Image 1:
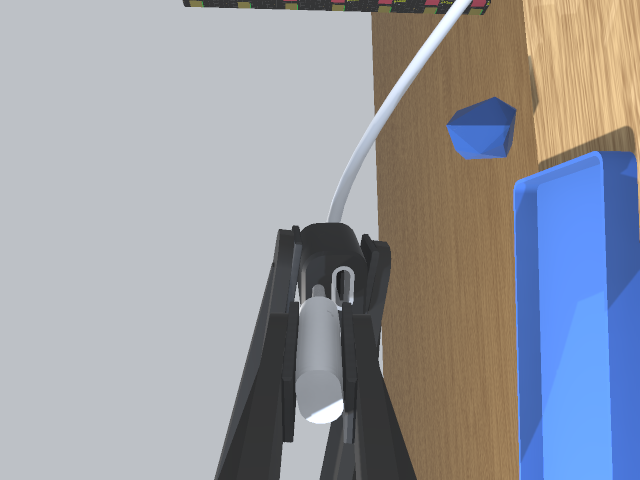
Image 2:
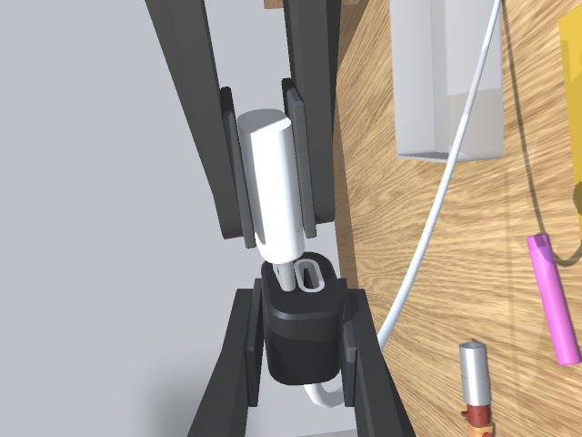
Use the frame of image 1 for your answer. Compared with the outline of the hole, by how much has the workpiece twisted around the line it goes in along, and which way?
Anticlockwise, 8.4°.
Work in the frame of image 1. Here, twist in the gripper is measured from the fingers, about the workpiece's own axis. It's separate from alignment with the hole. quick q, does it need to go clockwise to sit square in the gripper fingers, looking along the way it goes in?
yes
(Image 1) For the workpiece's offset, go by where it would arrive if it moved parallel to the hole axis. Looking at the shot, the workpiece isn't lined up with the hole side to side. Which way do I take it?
Right
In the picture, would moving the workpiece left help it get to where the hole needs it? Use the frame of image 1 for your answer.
No
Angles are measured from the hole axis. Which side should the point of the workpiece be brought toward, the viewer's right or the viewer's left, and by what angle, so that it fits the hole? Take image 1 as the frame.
The viewer's left, 5.9°
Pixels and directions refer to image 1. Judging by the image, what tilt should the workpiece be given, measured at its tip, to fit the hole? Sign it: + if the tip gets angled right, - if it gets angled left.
-5.9°
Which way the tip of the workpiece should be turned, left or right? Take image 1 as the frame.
It should be turned to the left.
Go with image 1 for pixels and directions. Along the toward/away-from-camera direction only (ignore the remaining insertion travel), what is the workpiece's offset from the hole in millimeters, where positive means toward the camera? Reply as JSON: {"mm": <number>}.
{"mm": -1}
